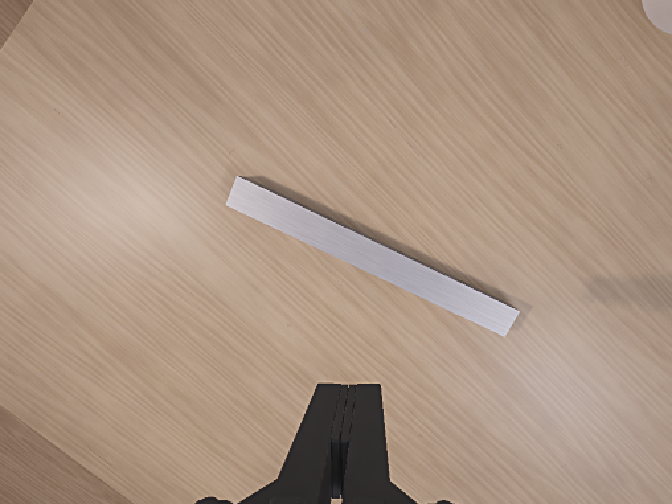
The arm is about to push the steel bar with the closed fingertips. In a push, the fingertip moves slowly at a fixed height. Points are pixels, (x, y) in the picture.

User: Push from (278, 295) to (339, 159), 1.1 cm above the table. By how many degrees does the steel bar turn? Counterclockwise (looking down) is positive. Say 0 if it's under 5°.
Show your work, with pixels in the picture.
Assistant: In the picture, it goes mostly up.
The center of mass is at (376, 257).
The push's line passes left of the center of mass.
Pushing up, left of the center of mass, turns it clockwise.
Answer: -34
